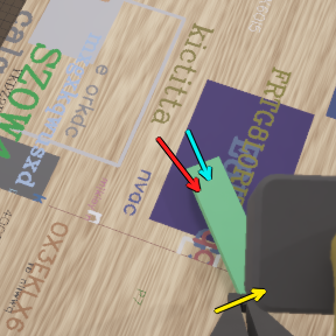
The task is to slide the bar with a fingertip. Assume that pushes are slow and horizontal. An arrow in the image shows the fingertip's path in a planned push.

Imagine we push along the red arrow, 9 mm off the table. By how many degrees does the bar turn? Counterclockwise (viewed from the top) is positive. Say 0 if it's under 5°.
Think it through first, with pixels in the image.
The push goes from (158, 139) to (197, 189).
In the image, it goes mostly down.
The center of mass is at (230, 230).
The push's line passes through the center of mass.
Pushing down, through the center of mass, slides it with almost no turn.
Answer: 0
